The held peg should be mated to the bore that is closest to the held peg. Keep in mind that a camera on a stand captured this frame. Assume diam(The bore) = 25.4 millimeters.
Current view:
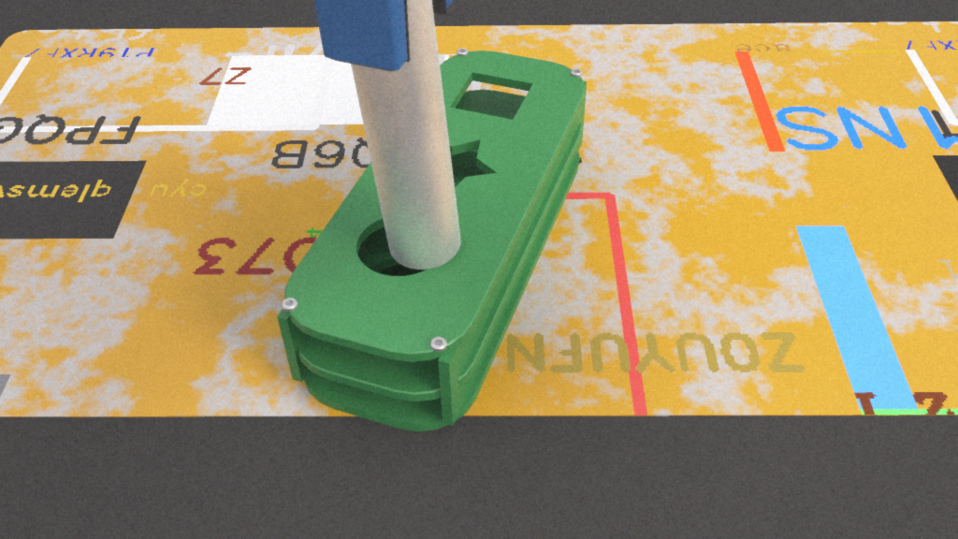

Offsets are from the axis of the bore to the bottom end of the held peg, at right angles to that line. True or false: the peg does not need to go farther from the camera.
False
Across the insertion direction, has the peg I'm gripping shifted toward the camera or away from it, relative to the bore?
It has shifted toward the camera.
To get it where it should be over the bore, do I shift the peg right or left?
left
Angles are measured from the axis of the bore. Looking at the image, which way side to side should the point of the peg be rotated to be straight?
Left
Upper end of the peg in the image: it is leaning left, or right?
left
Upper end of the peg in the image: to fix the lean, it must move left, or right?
right
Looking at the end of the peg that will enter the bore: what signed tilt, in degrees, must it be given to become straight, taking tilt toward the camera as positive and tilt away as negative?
4°
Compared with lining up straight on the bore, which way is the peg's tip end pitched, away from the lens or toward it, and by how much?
Away from the lens, 4°
